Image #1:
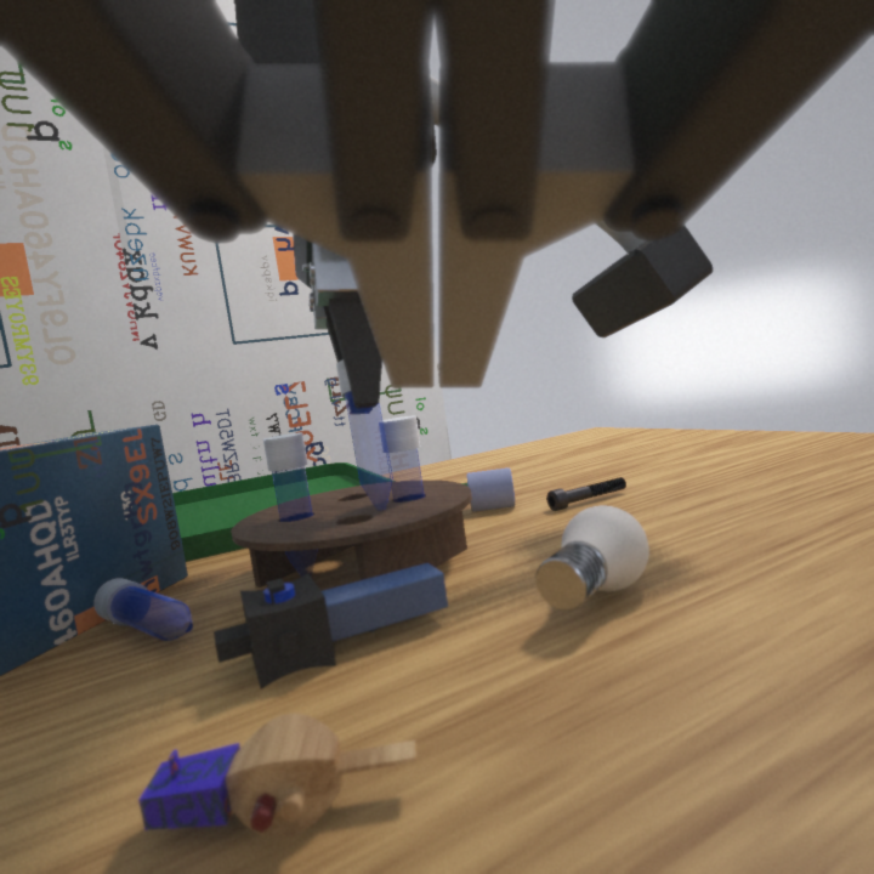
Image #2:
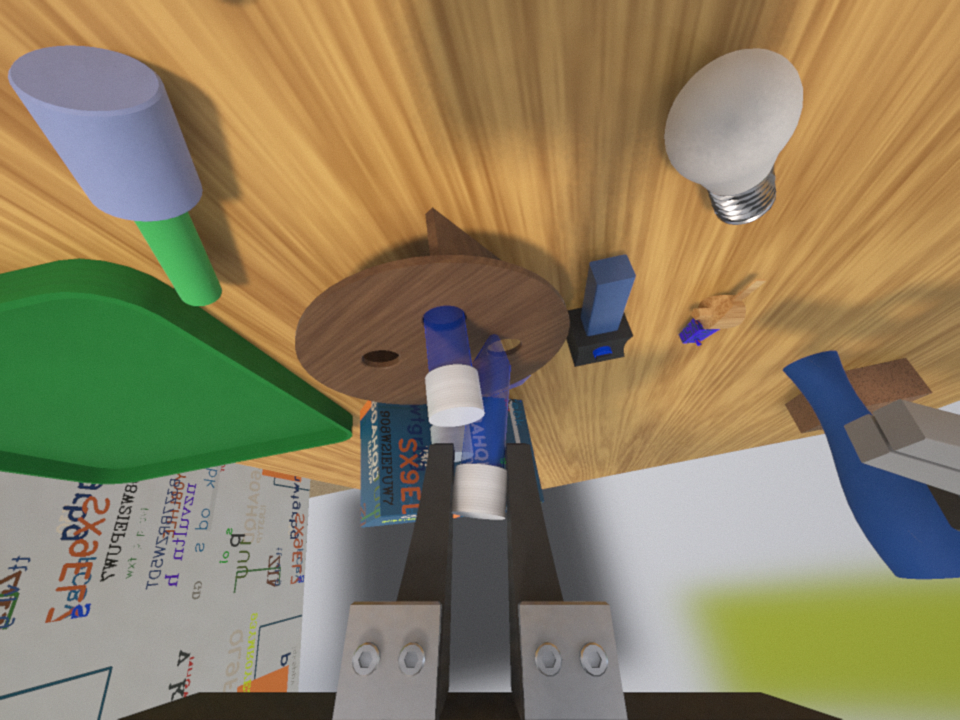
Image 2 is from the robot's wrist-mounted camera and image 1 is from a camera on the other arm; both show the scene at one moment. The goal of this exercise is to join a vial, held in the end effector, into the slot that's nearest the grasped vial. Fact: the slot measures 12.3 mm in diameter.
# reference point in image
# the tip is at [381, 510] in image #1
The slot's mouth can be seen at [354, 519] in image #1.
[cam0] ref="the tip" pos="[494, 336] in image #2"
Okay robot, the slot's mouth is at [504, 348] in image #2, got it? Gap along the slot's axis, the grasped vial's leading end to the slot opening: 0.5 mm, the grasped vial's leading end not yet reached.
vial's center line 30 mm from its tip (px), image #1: [366, 425]
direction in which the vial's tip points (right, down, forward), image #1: [0.19, 0.97, -0.14]
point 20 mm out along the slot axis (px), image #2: [515, 403]
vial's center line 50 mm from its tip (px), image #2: [478, 502]
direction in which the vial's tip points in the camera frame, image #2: [0.10, -0.88, 0.47]
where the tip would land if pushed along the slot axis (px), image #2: [493, 335]
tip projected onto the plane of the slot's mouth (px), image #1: [382, 511]

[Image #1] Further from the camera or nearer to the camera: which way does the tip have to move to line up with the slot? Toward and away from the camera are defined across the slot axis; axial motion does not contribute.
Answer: nearer

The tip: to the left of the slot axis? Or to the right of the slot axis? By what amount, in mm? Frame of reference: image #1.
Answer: right, 9.5 mm

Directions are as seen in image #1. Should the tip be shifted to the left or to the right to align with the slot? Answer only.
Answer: left

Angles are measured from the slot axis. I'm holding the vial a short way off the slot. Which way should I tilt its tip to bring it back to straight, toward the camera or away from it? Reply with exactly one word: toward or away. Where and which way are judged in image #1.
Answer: away

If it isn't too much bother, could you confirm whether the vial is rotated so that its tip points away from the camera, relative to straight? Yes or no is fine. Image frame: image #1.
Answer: No

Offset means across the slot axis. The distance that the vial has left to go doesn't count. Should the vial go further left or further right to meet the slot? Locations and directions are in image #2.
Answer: right

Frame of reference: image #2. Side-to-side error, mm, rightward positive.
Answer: -2.5 mm
